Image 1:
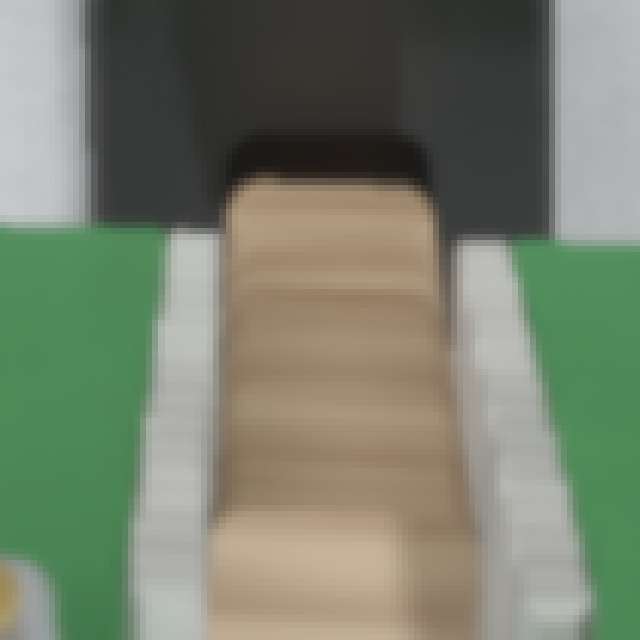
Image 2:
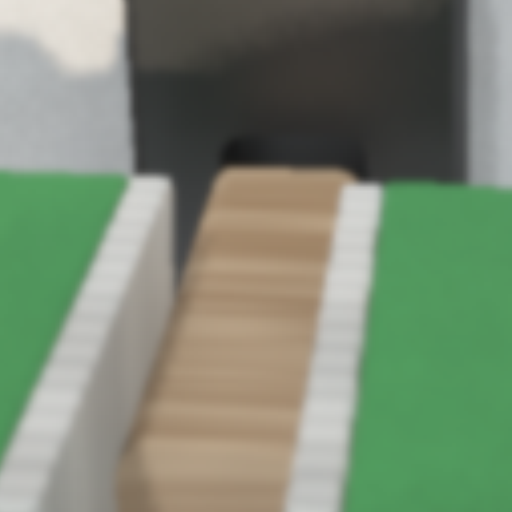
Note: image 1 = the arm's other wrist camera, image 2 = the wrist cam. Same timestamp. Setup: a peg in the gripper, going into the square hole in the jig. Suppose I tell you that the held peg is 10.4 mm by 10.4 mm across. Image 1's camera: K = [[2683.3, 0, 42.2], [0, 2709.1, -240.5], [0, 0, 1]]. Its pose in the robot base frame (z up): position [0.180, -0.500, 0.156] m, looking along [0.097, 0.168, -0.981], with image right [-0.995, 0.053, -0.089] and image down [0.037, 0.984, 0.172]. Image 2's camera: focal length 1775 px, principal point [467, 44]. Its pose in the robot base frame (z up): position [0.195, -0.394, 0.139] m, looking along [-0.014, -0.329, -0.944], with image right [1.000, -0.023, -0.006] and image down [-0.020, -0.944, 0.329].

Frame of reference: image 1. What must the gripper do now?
It's lined up and straight, so push it straight in.
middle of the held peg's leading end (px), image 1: [328, 280]
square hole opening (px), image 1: [328, 233]
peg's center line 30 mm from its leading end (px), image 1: [339, 550]
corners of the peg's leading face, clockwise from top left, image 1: [230, 181], [431, 188], [426, 379], [227, 371]
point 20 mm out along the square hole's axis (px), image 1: [335, 380]
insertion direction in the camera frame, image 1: [0.09, -0.17, 0.98]
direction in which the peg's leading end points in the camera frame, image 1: [0.09, -0.18, 0.98]
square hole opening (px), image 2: [294, 204]
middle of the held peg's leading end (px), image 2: [287, 236]
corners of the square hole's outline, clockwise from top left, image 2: [217, 135], [367, 135], [369, 270], [224, 270]
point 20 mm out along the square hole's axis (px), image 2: [264, 330]
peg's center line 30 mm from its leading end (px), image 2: [233, 461]
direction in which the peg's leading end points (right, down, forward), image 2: [0.01, -0.32, 0.95]
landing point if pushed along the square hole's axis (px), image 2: [296, 200]
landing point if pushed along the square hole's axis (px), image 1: [326, 238]
